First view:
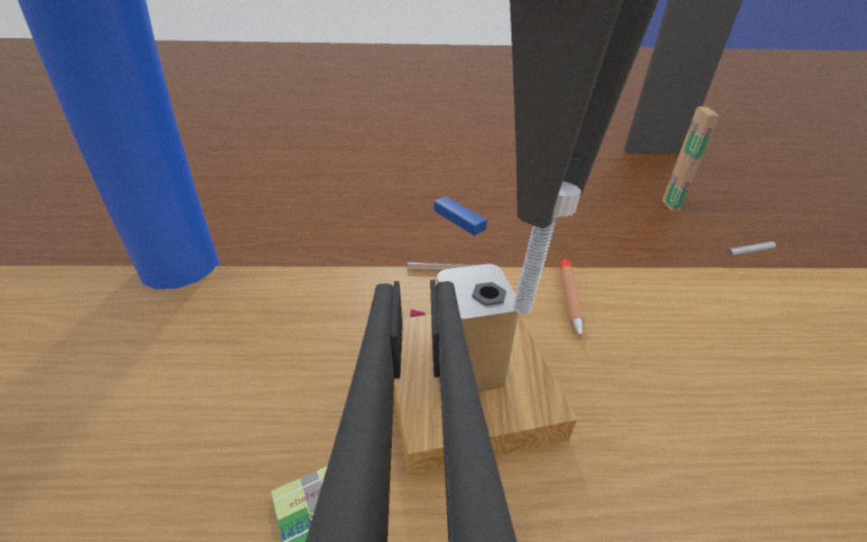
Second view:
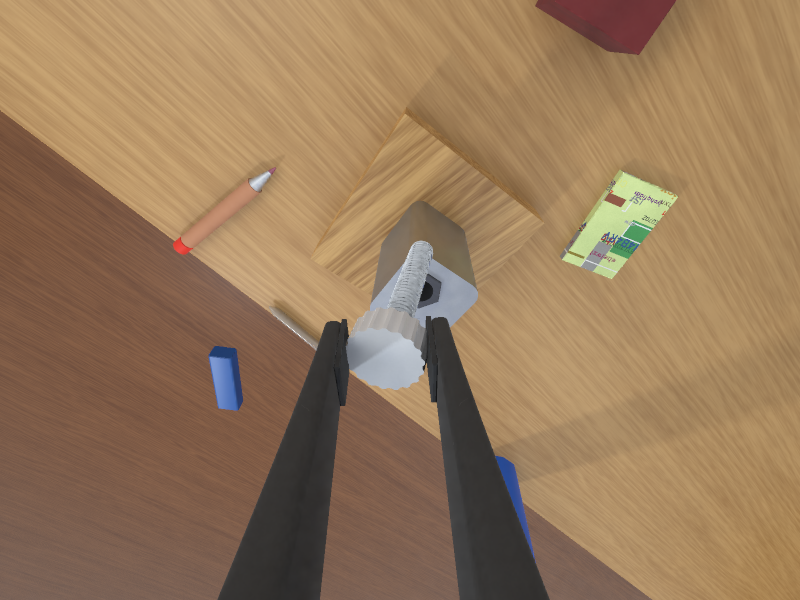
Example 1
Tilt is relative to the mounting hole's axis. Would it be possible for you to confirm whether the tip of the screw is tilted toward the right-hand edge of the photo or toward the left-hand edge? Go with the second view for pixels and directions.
It is tilted toward the right-hand edge.
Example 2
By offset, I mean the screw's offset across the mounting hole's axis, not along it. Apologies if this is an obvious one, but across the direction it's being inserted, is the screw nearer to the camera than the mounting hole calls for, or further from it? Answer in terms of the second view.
nearer
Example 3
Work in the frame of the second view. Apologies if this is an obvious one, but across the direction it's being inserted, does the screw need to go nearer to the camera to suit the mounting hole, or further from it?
further
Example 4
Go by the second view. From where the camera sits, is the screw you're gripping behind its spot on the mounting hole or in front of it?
In front
